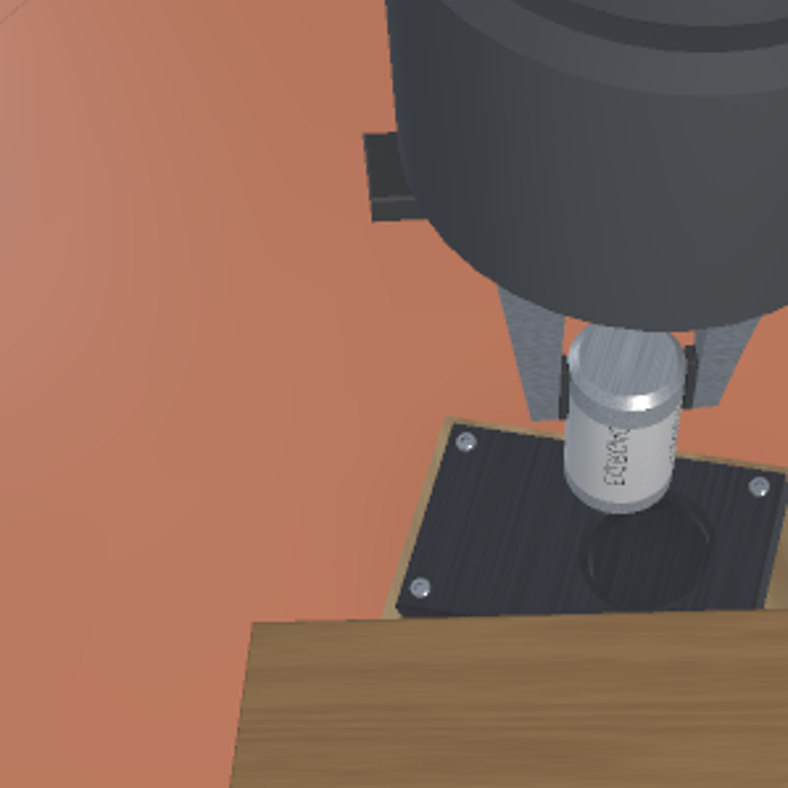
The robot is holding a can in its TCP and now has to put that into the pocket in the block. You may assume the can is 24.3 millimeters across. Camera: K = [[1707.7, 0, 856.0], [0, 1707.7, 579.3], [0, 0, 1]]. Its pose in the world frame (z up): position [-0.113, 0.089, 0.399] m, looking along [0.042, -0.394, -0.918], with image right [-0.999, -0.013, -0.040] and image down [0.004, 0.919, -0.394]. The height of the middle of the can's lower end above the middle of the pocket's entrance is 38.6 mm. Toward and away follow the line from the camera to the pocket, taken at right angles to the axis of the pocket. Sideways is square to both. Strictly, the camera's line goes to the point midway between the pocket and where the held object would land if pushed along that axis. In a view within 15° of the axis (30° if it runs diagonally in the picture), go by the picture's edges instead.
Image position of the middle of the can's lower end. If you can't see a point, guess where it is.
(618, 472)
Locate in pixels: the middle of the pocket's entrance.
(647, 549)
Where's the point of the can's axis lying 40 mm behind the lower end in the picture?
(627, 368)
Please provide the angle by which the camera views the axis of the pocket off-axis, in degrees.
25.9 degrees
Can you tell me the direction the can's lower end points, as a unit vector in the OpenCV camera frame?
[-0.17, 0.49, 0.86]
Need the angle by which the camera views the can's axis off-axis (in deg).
32.8 degrees
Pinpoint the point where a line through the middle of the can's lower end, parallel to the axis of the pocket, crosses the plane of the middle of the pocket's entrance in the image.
(644, 543)
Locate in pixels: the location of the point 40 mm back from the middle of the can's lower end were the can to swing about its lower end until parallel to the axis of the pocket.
(585, 385)
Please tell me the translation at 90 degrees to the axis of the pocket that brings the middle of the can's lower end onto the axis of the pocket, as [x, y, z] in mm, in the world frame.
[-0.9, 1.8, 0.0]
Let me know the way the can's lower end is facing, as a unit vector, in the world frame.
[0.21, 0.11, -0.97]
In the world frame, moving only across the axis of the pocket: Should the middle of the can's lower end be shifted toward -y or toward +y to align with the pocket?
+y
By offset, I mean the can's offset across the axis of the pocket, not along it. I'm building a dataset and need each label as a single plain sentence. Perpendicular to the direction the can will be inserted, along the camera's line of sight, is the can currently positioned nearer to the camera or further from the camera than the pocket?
It is positioned further from the camera.
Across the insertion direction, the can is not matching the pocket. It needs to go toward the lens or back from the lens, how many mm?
Toward the lens, 2.0 mm.
